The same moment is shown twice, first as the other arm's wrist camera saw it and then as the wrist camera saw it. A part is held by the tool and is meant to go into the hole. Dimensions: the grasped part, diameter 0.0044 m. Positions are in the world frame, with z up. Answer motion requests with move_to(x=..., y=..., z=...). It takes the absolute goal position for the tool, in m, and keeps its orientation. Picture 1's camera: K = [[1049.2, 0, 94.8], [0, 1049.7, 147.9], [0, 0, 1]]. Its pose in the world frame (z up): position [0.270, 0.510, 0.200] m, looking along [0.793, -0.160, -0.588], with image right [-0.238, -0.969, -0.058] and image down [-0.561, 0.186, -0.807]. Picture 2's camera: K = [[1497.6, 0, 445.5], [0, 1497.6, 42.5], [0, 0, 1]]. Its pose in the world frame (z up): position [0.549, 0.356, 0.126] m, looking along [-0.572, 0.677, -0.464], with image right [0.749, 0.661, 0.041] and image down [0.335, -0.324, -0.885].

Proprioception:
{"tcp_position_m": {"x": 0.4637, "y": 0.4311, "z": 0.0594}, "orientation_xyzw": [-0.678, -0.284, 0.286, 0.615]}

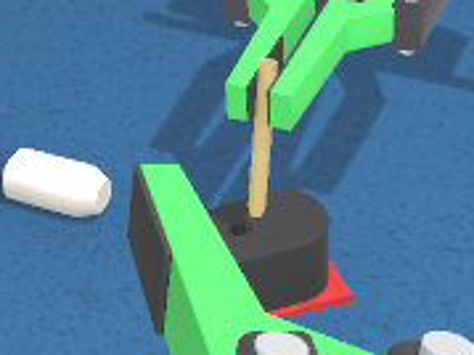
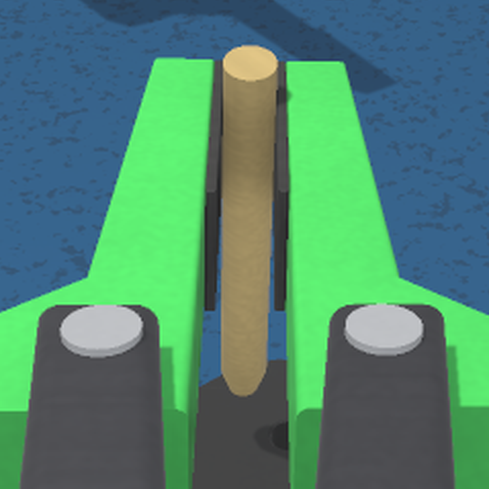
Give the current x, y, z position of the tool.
{"x": 0.4637, "y": 0.4311, "z": 0.0594}

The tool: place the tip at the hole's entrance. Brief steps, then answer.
Now at {"x": 0.4637, "y": 0.4311, "z": 0.0594}
Move by {"x": 0.0034, "y": 0.0035, "z": -0.0066}
x: 0.4637 + 0.0034 = 0.4671
y: 0.4311 + 0.0035 = 0.4346
z: 0.0594 - 0.0066 = 0.0528
=> move_to(x=0.4671, y=0.4346, z=0.0528)

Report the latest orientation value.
[-0.678, -0.284, 0.286, 0.615]
